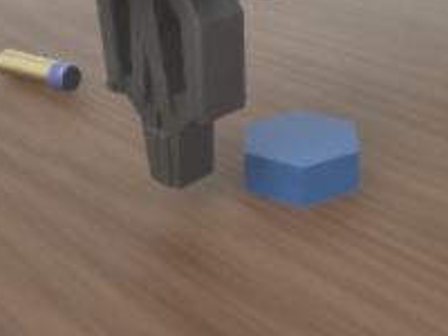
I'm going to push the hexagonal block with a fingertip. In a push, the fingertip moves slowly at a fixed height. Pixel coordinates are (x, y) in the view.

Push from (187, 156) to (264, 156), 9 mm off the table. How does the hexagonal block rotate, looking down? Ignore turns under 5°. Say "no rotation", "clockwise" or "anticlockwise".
no rotation
